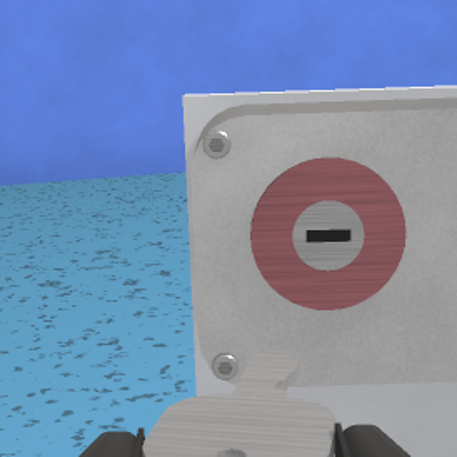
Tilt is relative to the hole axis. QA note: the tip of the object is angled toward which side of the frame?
Right
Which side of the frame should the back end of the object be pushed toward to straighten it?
Right
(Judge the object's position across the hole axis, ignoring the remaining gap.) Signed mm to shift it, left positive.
-15.1 mm
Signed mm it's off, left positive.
15.1 mm
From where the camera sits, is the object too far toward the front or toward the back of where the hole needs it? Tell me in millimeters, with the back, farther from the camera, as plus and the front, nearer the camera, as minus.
+10.4 mm
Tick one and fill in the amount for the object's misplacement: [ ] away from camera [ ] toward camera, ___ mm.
Away from camera, 10.4 mm
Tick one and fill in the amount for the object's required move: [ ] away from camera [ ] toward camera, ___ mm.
Toward camera, 10.4 mm
